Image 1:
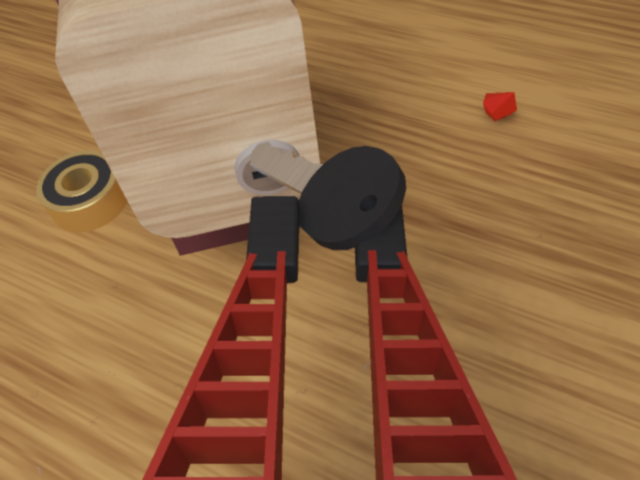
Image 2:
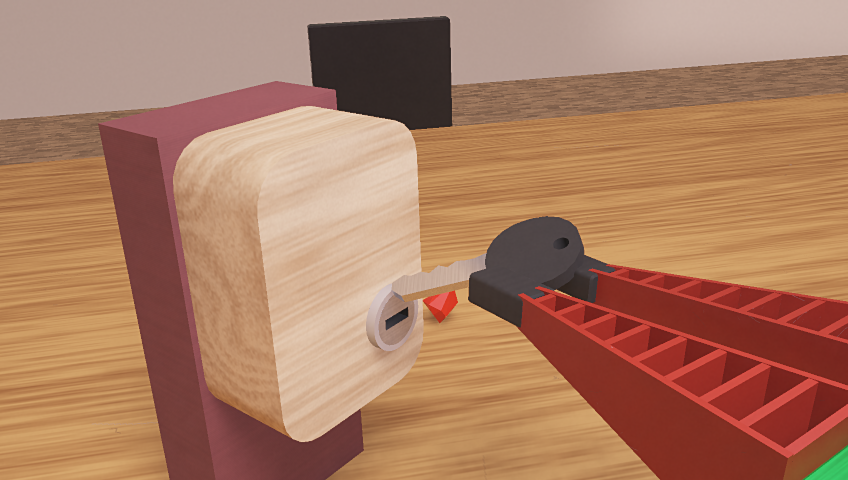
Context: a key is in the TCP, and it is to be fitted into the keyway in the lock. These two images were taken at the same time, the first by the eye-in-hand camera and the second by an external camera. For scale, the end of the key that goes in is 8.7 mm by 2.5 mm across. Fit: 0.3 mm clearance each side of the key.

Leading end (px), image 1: x=257, y=150
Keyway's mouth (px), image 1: x=269, y=172
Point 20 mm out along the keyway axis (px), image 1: x=283, y=228
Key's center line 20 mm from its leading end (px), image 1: x=302, y=173
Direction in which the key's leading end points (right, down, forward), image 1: [-0.60, -0.37, 0.71]
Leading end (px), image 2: x=393, y=289
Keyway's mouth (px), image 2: x=396, y=318
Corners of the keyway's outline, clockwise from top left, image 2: x=385, y=320, x=407, y=306, x=408, y=316, x=385, y=330
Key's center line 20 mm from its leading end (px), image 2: x=467, y=271
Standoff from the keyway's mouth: 1 mm
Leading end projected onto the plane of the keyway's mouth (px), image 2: x=390, y=288
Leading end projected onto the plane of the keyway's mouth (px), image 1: x=257, y=148

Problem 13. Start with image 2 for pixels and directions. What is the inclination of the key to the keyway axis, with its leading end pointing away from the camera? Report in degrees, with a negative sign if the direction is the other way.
-13

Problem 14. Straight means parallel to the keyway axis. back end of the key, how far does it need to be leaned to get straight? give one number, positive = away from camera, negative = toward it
-13°

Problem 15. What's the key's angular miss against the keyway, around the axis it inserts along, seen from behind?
24 degrees counterclockwise

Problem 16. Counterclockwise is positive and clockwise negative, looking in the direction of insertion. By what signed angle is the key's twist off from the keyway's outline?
+24°

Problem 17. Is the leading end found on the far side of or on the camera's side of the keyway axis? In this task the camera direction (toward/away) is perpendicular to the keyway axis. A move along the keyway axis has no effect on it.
Camera's side

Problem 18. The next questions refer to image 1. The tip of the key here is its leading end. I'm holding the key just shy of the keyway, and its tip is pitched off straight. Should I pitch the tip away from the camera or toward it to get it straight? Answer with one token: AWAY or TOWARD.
TOWARD

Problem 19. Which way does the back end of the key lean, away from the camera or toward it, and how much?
Toward the camera, 20 degrees.
